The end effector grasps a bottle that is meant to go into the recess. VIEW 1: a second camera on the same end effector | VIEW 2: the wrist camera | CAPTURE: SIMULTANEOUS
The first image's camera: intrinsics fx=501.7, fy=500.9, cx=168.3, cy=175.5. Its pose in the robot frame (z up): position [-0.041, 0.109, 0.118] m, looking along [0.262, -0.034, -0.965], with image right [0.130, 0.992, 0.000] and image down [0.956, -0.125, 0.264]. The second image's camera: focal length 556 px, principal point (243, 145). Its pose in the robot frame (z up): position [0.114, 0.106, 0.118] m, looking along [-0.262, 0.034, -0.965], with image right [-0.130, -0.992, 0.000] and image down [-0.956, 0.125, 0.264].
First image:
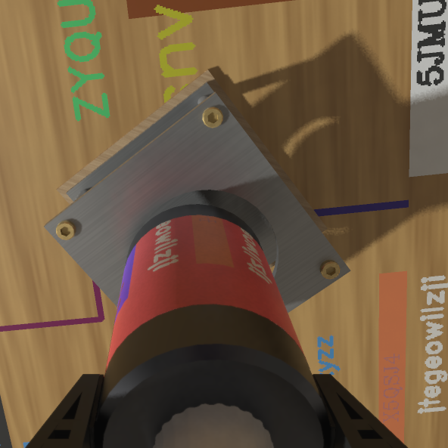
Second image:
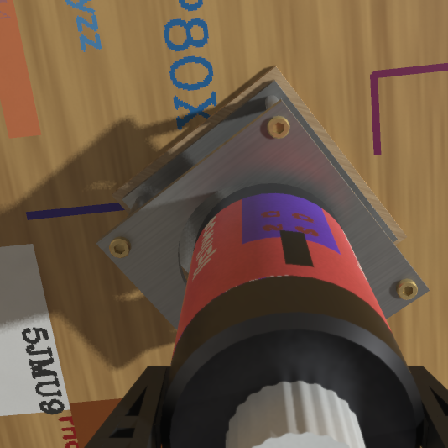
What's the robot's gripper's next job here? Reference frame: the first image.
Swing the bottle's rear end 2° nearer to the camera, pivoting on its leading end. Move the bottle 4.3 mm to the right and 1.4 mm nearer to the camera. Then slide it straight in.
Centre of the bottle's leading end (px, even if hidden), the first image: (195, 266)
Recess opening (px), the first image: (206, 258)
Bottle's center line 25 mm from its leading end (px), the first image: (198, 305)
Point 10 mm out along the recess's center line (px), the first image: (208, 271)
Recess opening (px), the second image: (257, 256)
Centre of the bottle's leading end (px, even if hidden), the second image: (270, 253)
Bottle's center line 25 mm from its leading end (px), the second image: (275, 292)
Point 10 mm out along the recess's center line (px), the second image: (257, 272)
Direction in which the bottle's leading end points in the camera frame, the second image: [0.00, -0.23, 0.97]
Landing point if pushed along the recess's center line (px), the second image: (269, 251)
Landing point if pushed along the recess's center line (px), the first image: (194, 263)

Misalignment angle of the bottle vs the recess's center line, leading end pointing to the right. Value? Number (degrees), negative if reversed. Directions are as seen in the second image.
0
